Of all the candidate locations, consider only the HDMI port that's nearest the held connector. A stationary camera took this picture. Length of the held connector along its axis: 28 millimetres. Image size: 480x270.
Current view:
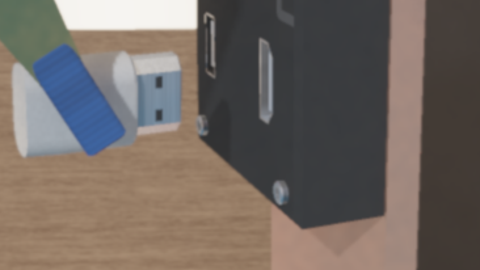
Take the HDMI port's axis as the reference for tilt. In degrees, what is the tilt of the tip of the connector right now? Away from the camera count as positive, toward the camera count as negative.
+2°
